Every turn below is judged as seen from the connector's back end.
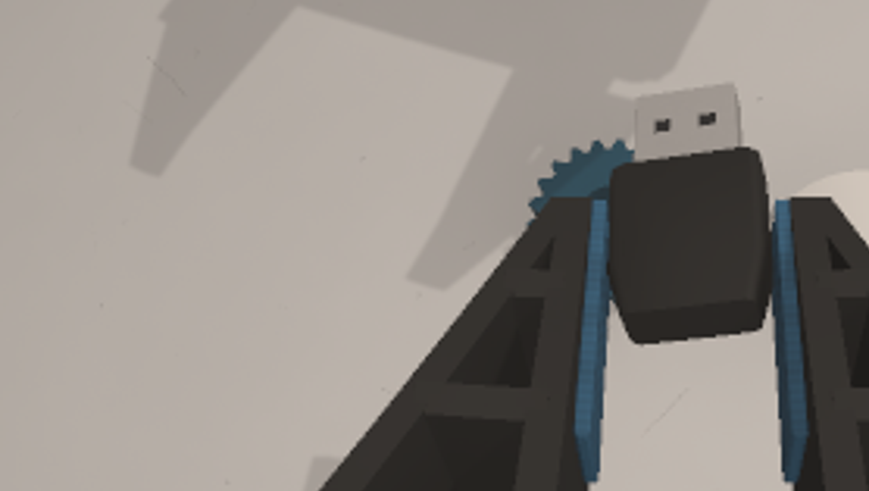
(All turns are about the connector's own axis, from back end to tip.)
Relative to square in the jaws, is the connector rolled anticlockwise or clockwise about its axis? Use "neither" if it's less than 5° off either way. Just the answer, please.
anticlockwise
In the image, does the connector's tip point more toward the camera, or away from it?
away
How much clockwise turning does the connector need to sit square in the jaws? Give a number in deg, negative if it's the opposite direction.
11
